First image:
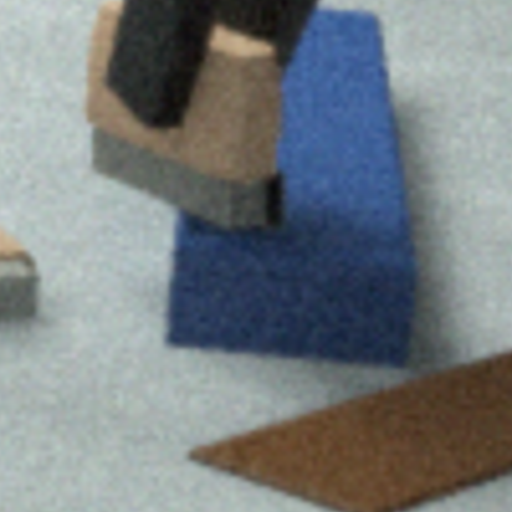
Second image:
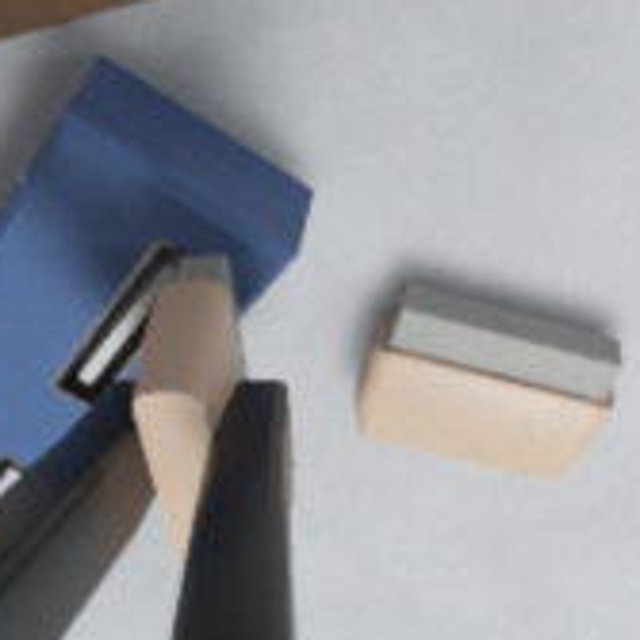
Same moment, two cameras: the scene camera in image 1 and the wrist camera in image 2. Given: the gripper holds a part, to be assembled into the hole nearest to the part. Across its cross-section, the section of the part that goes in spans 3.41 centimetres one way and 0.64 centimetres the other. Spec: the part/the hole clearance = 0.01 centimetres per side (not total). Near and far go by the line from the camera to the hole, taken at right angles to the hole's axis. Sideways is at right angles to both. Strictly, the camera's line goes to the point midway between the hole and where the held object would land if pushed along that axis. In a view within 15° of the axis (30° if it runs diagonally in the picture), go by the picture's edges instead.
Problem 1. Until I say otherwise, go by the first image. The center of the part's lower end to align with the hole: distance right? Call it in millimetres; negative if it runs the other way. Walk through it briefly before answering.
Leading end at [173, 197], hole at [258, 197]
Gap along the axis ≈ 0.5 mm
Pushed straight in, it lands at [173, 200]
Its miss has a component of 84.6 px left
Scale that way ≈ 6.62 px/mm
Offset = 84.6 / 6.62 = 12.8 mm
Answer: 12.8
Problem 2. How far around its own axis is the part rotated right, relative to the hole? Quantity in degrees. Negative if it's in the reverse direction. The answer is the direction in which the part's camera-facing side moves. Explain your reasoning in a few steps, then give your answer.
Across its leading end, its midline runs from [157, 200] to [190, 194]
Matched to the hole, that would run from [152, 195] to [195, 198]
So it's rolled about 40° right
Answer: 40
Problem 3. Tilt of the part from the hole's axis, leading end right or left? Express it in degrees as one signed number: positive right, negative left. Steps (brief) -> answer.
Leading end at [173, 197]
10 mm back along its center line: [178, 133]
If it were straight, that would be at [179, 132]
The difference has a component of 1.4 px left
At about 6.68 px/mm, that's 1.4 / 6.68 = 0.2 mm
Its tail end leans asin(0.2 / 10) = 1° that way, so its leading end points right
Answer: 1
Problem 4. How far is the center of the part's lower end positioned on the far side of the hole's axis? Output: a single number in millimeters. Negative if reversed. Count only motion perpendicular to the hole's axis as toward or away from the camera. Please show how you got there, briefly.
The first image: leading end at [173, 197], hole at [258, 197]
The second image: leading end at [222, 352], hole at [124, 331]
Let g be the gap along the axis, d the offset away from the first image's camera, and s the offset to the right in the first image
s ≈ -12.8 mm
In the first image it looks -1.2 mm out along the axis: 0.97 g + 0.25 d = -1.2
In the second image it looks -2.0 mm out along the axis: 0.7 g + 0.69 d - 0.17 s = -2.0
Solving: g = 0.4 mm, d = -6.5 mm
Answer: -6.5
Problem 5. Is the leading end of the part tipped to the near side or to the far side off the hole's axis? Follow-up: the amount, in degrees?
Far side, 2 degrees
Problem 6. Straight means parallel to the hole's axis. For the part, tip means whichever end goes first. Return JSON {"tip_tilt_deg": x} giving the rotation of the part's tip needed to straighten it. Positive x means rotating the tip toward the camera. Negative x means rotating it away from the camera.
{"tip_tilt_deg": 2}
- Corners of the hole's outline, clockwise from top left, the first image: [237, 167], [280, 171], [281, 229], [236, 225]
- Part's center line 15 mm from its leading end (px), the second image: [204, 429]
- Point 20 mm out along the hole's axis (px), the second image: [86, 434]
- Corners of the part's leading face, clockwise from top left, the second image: [180, 255], [228, 254], [259, 438], [217, 438]
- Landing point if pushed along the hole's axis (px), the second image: [222, 350]
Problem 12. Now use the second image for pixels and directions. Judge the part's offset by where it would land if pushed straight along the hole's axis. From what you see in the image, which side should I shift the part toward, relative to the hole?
The left
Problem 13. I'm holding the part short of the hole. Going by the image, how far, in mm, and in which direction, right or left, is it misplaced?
14.1 mm, right
